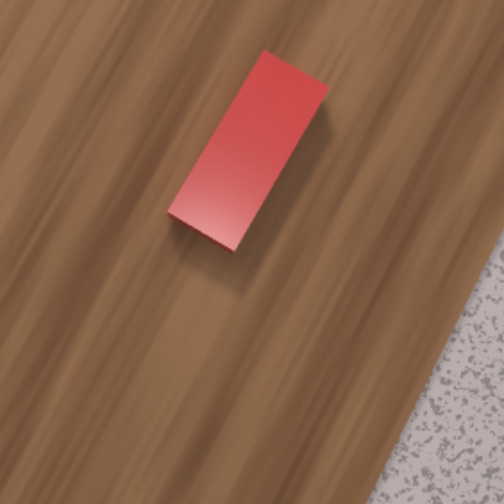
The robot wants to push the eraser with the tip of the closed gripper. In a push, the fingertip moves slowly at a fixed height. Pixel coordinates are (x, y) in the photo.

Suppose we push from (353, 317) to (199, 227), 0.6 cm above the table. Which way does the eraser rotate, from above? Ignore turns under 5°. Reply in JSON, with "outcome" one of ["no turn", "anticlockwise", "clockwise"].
{"outcome": "clockwise"}
